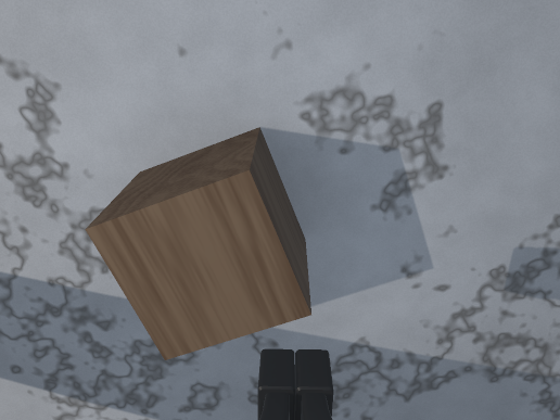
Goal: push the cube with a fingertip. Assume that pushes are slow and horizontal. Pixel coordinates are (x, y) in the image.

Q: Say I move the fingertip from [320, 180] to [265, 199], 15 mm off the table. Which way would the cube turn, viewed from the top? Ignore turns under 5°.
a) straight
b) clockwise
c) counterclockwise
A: a
